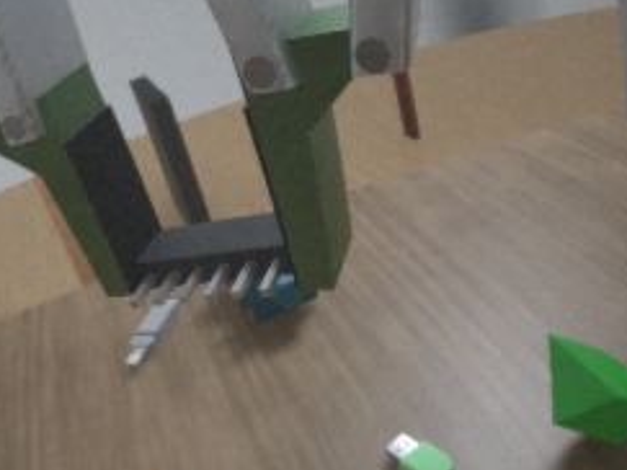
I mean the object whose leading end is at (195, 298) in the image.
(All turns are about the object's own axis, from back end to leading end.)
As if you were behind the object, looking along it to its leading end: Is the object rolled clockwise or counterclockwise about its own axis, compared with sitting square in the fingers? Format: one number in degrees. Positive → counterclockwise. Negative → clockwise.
-4.0
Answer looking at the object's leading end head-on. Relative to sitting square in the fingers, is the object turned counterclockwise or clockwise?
Counterclockwise
